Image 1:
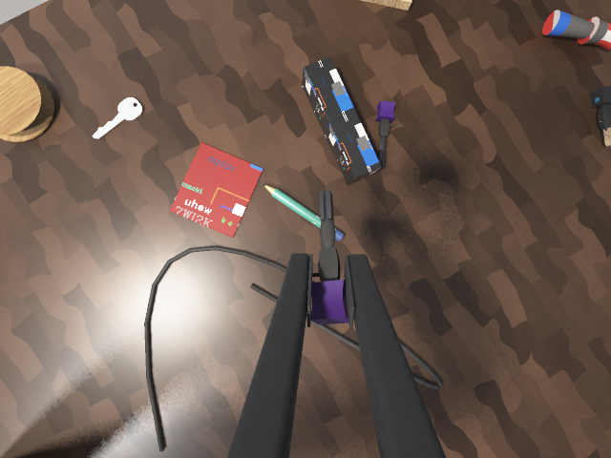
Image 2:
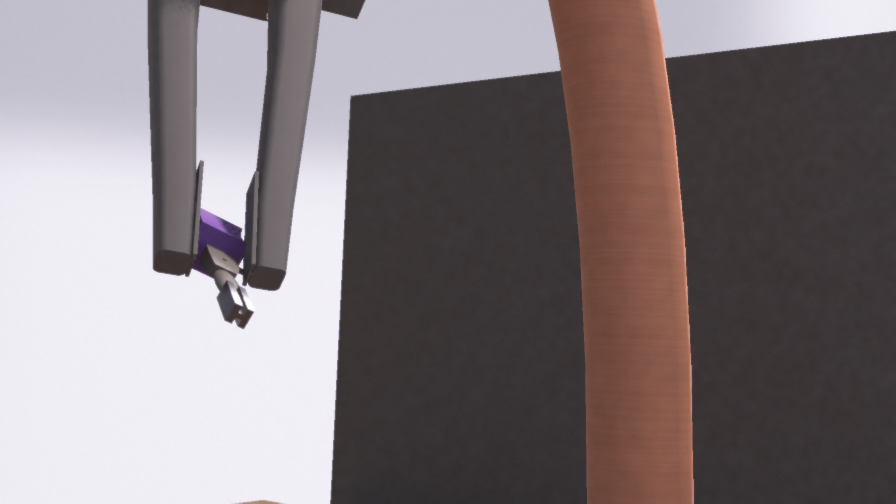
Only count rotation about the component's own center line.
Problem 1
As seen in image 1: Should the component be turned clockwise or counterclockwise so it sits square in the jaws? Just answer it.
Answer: clockwise
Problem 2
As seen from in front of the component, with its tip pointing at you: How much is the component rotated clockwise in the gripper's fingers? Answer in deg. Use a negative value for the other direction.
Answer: 17
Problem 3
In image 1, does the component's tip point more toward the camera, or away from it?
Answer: away
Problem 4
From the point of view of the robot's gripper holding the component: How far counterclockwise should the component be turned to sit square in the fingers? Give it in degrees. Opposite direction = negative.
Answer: -17
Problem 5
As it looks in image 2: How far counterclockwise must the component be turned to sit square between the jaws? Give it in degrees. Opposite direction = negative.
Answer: 17
